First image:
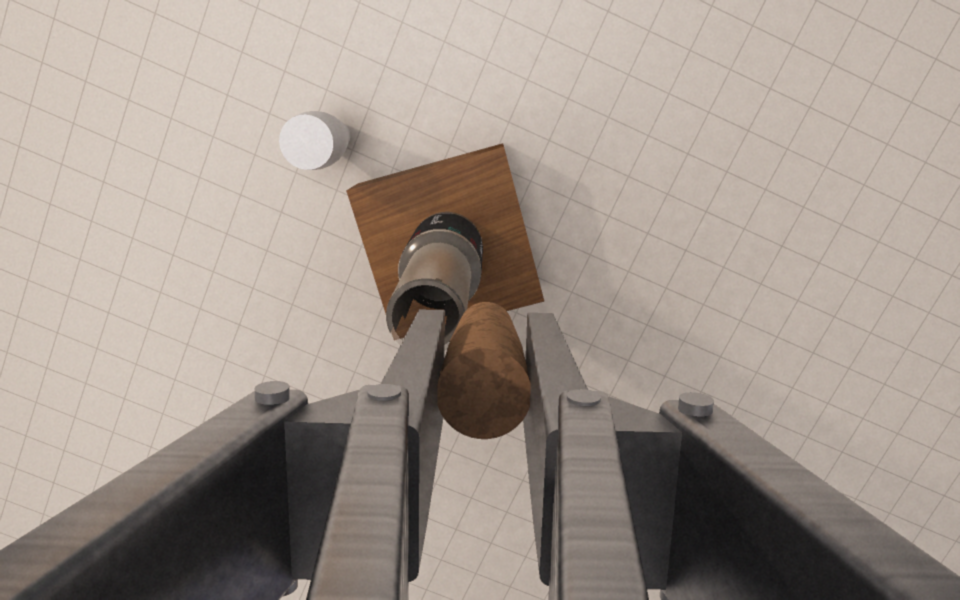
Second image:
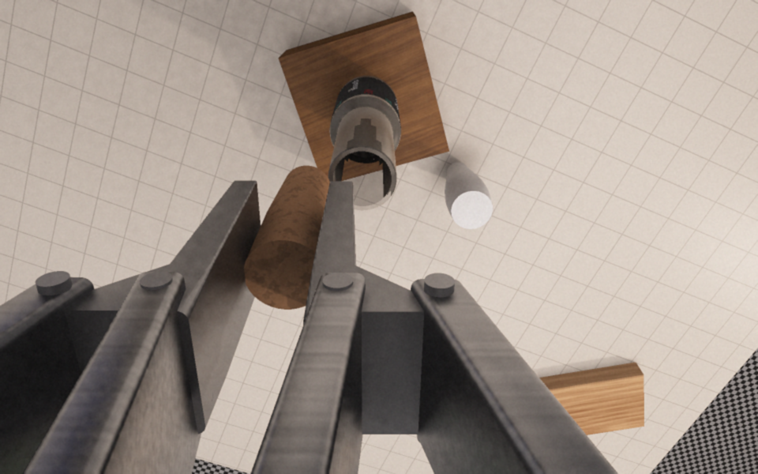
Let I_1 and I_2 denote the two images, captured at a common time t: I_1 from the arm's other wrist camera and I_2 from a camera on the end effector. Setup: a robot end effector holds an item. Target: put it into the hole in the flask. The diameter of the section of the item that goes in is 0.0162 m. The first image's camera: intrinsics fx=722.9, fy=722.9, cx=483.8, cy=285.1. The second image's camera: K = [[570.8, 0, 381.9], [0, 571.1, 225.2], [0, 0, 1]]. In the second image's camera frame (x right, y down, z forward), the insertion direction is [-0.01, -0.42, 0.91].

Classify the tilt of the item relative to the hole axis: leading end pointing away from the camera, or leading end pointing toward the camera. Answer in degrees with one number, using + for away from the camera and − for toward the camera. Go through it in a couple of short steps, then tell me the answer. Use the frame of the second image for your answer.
Leading end at (307, 187)
30 mm back along its center line: (294, 239)
If it were straight, that would be at (293, 234)
The difference has a component of 5.2 px away from the camera
At about 3.83 px/mm, that's 5.2 / 3.83 = 1.4 mm
Its back end leans asin(1.4 / 30) = 3° that way, so its leading end points toward the camera
So: -3

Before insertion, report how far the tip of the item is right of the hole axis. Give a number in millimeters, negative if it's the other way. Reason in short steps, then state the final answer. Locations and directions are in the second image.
Leading end at (307, 187), hole at (362, 179)
Gap along the axis ≈ 6.7 mm
Pushed straight in, it lands at (310, 178)
Its miss has a component of 51.6 px left
Scale that way ≈ 3.46 px/mm
Offset = 51.6 / 3.46 = 14.9 mm
So: -14.9

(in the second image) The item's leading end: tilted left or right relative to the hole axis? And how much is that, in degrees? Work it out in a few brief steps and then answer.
Leading end at (307, 187)
30 mm back along its center line: (294, 239)
If it were straight, that would be at (293, 234)
The difference has a component of 1.5 px right
At about 4.34 px/mm, that's 1.5 / 4.34 = 0.3 mm
Its back end leans asin(0.3 / 30) = 1° that way, so its leading end points left
So: 1° left
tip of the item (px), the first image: (486, 328)
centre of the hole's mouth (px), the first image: (425, 317)
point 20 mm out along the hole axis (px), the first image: (417, 344)
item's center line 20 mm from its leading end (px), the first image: (485, 352)
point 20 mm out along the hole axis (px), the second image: (360, 206)
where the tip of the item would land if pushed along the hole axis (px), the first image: (486, 319)

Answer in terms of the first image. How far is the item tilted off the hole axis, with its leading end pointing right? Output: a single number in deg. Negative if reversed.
1
